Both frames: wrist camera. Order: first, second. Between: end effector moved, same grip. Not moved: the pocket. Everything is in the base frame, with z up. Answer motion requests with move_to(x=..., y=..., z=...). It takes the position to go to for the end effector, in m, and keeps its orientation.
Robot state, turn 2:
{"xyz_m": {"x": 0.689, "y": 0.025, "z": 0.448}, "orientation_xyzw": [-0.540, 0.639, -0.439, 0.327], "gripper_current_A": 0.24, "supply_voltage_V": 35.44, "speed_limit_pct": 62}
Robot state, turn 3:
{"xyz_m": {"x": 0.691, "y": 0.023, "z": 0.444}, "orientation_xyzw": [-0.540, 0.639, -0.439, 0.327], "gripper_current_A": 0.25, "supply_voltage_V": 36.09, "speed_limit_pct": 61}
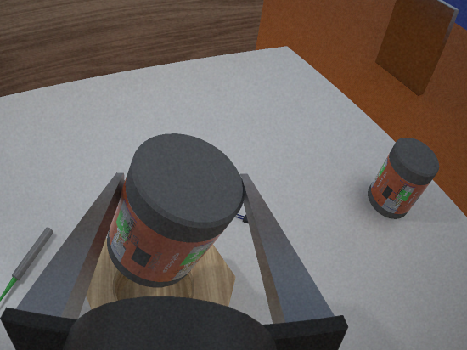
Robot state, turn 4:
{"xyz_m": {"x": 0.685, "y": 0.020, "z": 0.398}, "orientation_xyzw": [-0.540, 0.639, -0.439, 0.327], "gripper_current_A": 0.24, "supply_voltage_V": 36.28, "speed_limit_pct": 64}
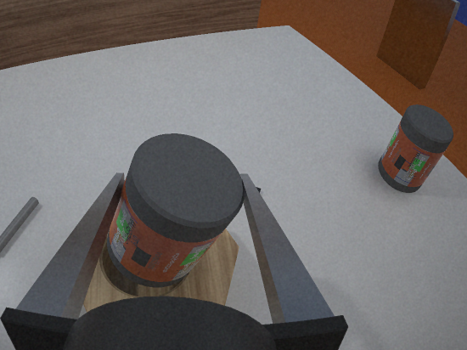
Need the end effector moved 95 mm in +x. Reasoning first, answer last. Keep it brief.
Now at {"x": 0.685, "y": 0.020, "z": 0.398}
Move by {"x": 0.095, "y": 0.000, "z": 0.000}
x: 0.685 + 0.095 = 0.780
y: 0.020 + 0.000 = 0.020
z: 0.398 + 0.000 = 0.398
So: move_to(x=0.780, y=0.020, z=0.398)

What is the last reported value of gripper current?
0.24 A
